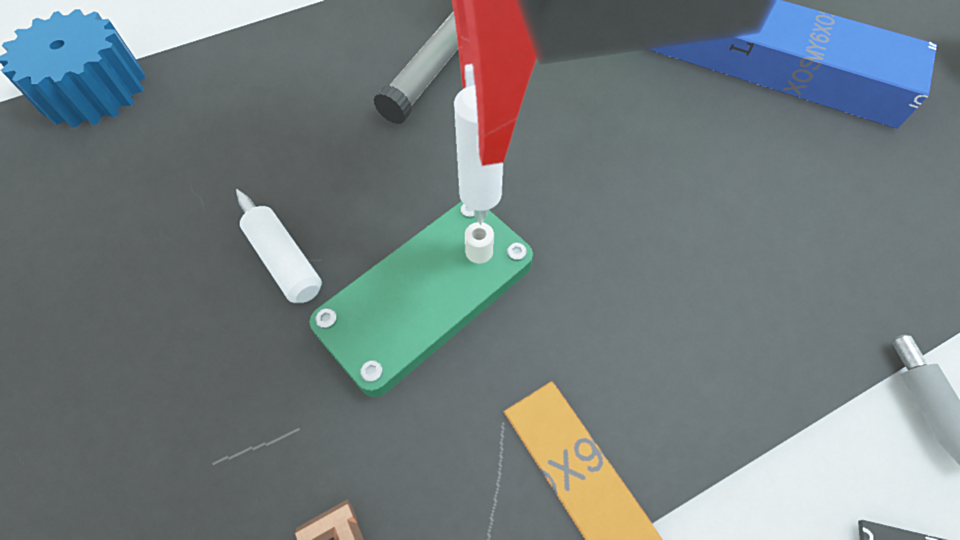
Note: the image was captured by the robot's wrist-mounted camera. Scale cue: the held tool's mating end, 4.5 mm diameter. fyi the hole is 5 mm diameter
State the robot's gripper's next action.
Shift the held tool 1 mm toward the camera. Then guide it straight in.
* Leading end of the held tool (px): (480, 224)
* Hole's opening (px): (479, 233)
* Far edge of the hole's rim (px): (479, 227)
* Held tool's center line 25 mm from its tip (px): (480, 175)
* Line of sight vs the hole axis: 33 degrees
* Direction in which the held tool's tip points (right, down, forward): [0.00, 0.48, 0.88]
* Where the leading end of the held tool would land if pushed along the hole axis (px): (480, 230)
